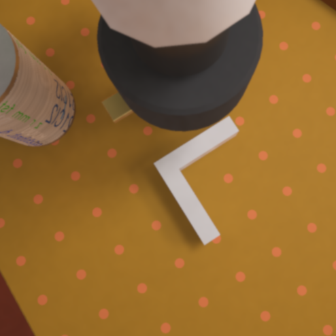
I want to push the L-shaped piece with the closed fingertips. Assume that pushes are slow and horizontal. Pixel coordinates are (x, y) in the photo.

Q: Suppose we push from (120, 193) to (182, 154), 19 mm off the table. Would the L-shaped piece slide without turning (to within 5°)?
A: No
